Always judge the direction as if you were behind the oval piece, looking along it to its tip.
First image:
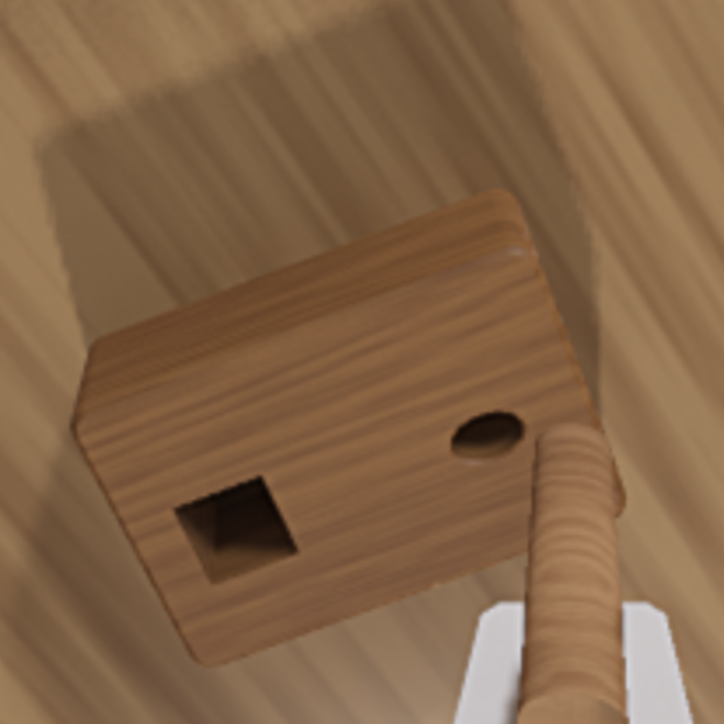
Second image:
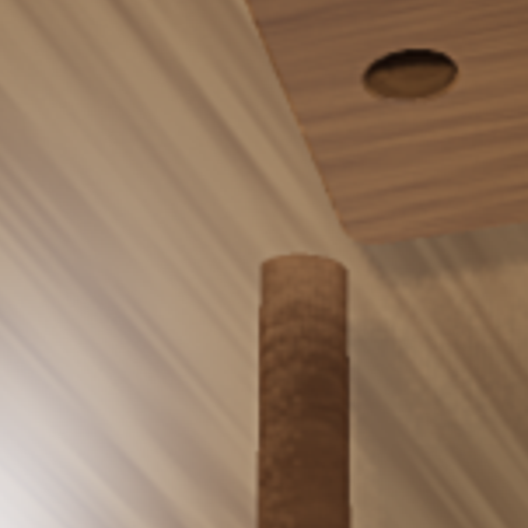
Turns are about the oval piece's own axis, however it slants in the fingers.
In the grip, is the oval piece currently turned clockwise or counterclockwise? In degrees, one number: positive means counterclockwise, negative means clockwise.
-7
